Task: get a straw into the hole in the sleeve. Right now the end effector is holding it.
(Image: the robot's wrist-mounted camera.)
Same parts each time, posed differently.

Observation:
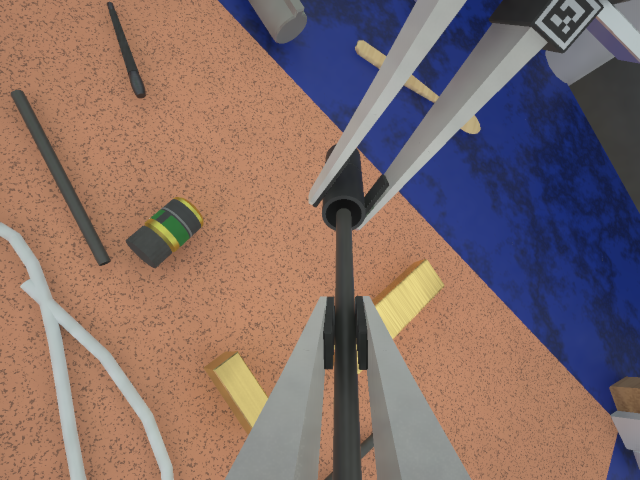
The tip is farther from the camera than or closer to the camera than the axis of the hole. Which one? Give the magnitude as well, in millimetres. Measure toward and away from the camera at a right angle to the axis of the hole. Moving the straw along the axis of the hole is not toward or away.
0.0 mm
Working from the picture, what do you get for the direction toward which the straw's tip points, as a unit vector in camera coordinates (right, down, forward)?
[0.04, -0.61, 0.79]

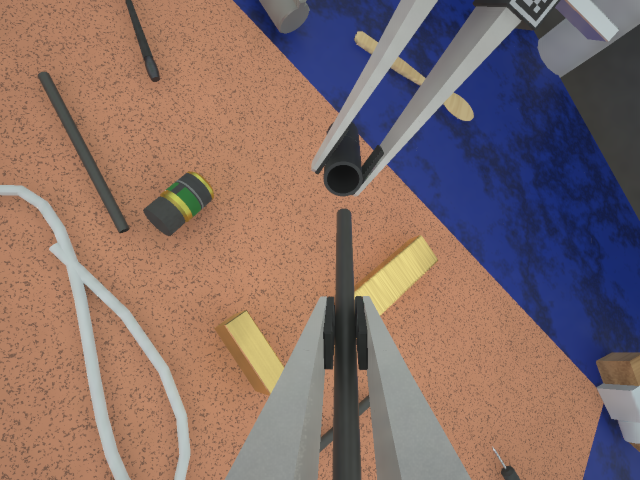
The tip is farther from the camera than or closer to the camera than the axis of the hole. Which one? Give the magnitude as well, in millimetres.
farther, 2.8 mm
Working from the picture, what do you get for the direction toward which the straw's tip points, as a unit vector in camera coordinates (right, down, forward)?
[0.04, -0.61, 0.79]

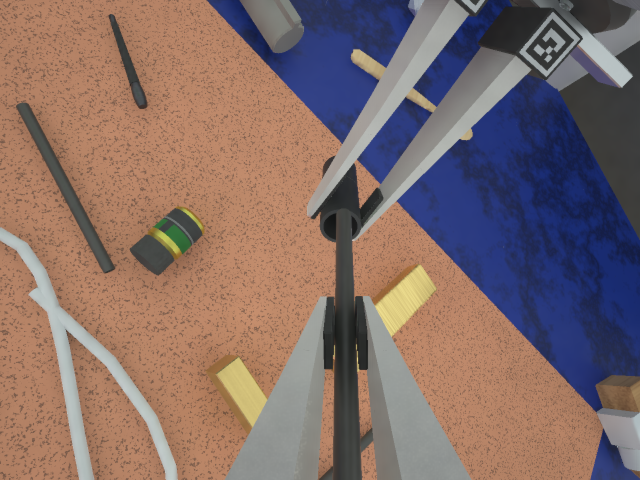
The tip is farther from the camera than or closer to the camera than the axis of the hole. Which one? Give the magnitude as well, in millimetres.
closer, 9.4 mm
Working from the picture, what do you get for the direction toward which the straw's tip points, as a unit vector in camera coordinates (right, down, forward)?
[0.04, -0.61, 0.79]

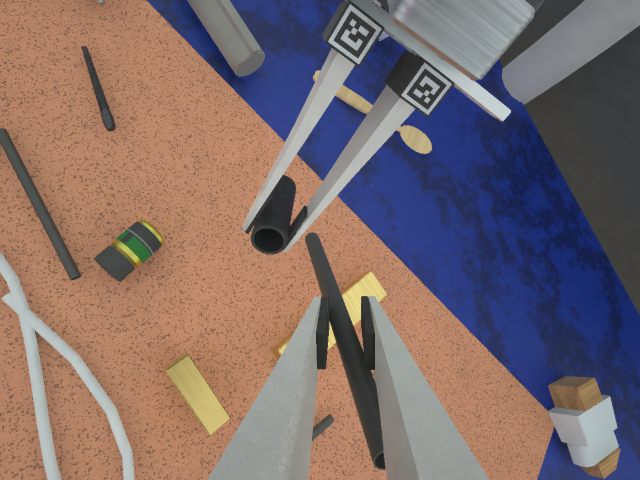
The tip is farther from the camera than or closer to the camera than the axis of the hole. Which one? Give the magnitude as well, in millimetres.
closer, 22.1 mm
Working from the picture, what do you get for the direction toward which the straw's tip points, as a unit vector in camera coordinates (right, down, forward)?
[-0.16, -0.42, 0.89]
